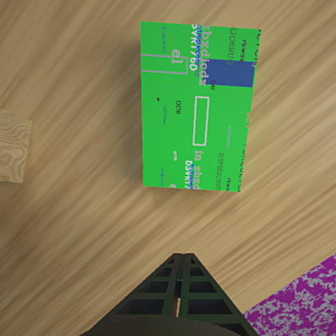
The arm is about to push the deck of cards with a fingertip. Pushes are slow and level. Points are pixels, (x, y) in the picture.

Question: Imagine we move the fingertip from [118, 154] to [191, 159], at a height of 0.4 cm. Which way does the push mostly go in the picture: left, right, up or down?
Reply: right

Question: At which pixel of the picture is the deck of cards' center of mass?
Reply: [196, 117]

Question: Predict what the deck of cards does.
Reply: It slides, and turns counterclockwise by about 35° (seen from above).
